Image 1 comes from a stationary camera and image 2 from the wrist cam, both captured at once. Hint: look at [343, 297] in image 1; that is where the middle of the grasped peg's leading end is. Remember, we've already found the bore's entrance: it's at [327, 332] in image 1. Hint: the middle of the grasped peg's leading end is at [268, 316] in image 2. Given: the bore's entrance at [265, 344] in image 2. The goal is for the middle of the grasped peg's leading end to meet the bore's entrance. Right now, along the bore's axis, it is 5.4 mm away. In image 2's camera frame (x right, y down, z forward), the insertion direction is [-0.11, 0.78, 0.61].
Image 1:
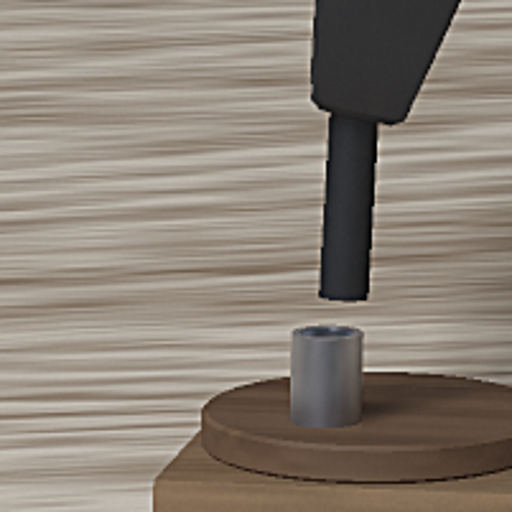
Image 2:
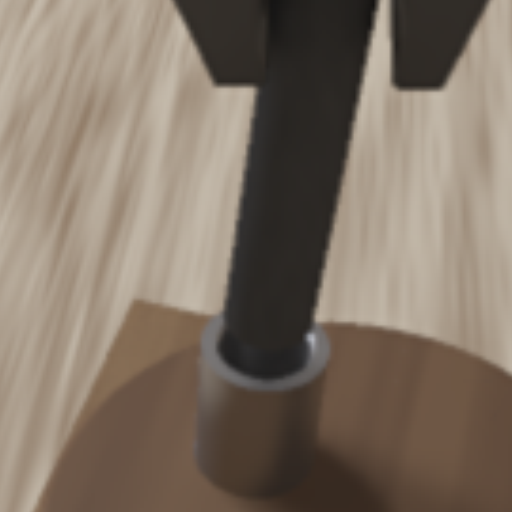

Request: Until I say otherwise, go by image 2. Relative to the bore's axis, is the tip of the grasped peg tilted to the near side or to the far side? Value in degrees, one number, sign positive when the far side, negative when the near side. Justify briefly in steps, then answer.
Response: Tip at [268, 316]
30 mm back along its center line: [321, 16]
If it were straight, that would be at [301, 5]
The difference has a component of 8.3 px to the near side
At about 7.33 px/mm, that's 8.3 / 7.33 = 1.1 mm
Its rear end leans asin(1.1 / 30) = 2° that way, so its tip points to the far side
Answer: 2
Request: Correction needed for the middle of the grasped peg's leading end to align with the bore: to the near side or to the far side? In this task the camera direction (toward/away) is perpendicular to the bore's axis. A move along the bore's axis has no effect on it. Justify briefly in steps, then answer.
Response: Image 2: tip at [268, 316], bore at [265, 344]
Image 1: tip at [343, 297], bore at [327, 332]
Let g be the gap along the axis, d the offset away from image 2's camera, and s the offset to the right in image 2
s ≈ 0.0 mm
In image 2 it looks 2.3 mm out along the axis: 0.72 g + 0.69 d = 2.3
In image 1 it looks 2.4 mm across the axis (right is positive): -1.0 d + 0.01 s = 2.4
Solving: g = 5.5 mm, d = -2.4 mm
Answer: far side
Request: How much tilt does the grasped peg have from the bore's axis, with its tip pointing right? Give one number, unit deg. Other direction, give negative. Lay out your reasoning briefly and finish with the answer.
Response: Tip at [268, 316]
30 mm back along its center line: [321, 16]
If it were straight, that would be at [301, 5]
The difference has a component of 21.5 px right
At about 14.2 px/mm, that's 21.5 / 14.2 = 1.5 mm
Its rear end leans asin(1.5 / 30) = 3° that way, so its tip points left
Answer: -3
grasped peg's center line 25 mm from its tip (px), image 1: [353, 136]
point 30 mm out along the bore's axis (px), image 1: [331, 139]
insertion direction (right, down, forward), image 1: [-0.02, 1.00, 0.03]
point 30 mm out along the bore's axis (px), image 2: [296, 52]
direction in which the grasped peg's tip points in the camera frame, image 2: [-0.16, 0.75, 0.64]
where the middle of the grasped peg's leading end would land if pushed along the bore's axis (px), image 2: [263, 363]
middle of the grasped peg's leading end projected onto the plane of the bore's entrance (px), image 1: [342, 332]
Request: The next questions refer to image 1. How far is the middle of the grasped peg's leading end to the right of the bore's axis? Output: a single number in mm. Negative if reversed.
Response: 2.4
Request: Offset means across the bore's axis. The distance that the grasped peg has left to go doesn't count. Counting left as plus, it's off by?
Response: -2.4 mm
